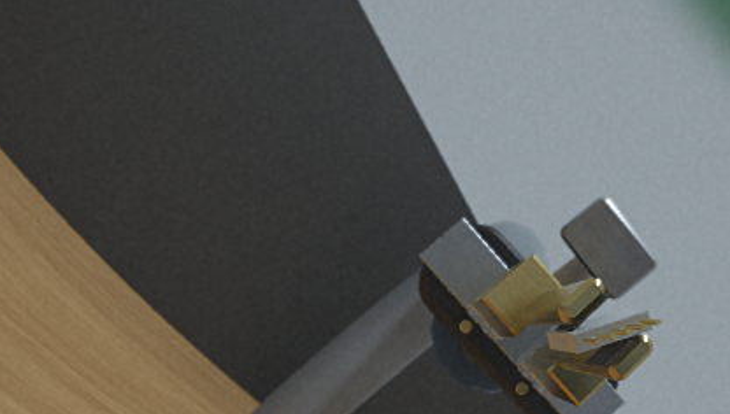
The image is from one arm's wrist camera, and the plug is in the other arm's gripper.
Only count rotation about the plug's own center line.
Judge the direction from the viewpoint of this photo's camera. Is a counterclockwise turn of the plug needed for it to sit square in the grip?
yes
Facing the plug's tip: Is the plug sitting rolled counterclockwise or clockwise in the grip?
clockwise
